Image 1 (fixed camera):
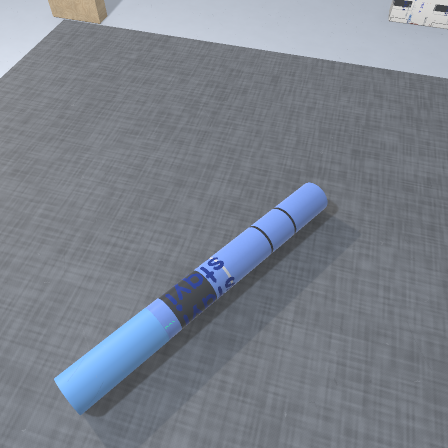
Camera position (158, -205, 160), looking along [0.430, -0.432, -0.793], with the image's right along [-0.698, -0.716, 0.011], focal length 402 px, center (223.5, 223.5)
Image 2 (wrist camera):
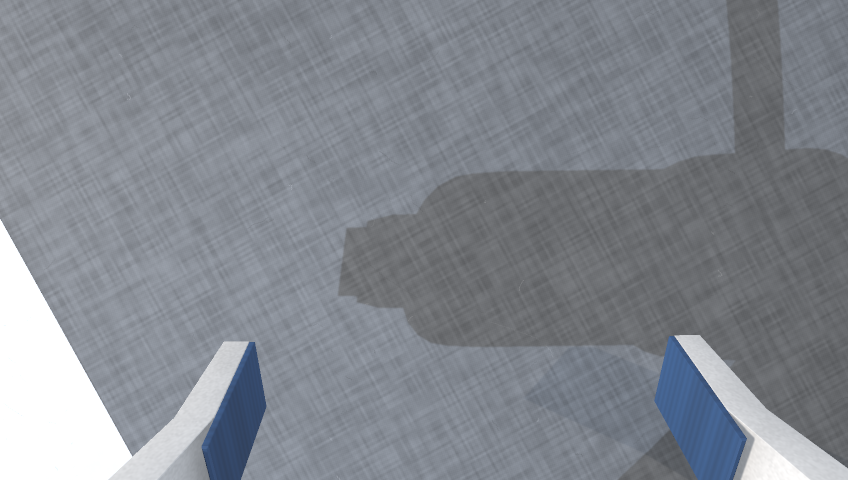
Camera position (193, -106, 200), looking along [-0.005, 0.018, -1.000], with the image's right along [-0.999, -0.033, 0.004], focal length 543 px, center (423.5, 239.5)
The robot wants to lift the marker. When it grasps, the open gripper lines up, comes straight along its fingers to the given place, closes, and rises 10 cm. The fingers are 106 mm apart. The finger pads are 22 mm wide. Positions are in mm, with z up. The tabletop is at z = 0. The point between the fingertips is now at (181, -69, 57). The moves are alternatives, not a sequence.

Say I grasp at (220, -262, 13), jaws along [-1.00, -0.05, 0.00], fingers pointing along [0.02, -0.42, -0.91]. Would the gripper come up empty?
No

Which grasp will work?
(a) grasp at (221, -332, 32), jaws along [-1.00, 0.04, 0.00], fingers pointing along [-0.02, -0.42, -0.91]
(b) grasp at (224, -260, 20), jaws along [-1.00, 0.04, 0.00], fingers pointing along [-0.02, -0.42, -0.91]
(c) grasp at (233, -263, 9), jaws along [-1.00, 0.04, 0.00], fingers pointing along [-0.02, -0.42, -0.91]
(c)

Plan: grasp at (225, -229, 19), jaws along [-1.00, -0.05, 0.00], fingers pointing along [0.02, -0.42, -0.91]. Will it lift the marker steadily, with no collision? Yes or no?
No

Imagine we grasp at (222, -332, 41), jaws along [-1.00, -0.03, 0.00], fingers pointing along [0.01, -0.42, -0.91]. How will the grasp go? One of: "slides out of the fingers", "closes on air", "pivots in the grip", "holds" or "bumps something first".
closes on air
